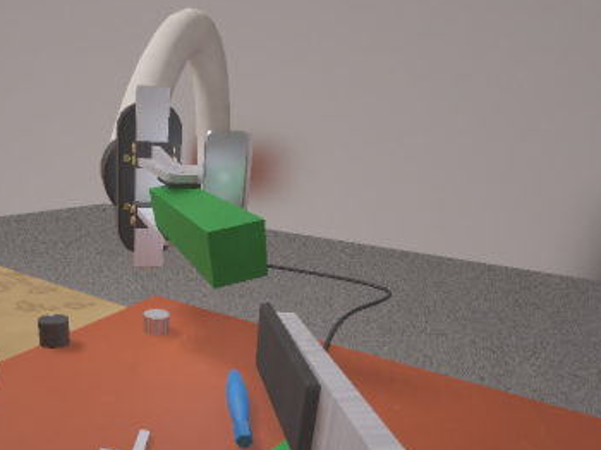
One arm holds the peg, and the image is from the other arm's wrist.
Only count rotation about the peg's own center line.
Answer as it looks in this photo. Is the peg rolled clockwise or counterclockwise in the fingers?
Counterclockwise
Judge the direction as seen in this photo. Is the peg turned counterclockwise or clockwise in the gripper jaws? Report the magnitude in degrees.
13° counterclockwise
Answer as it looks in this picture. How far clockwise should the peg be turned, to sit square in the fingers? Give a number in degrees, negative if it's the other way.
13
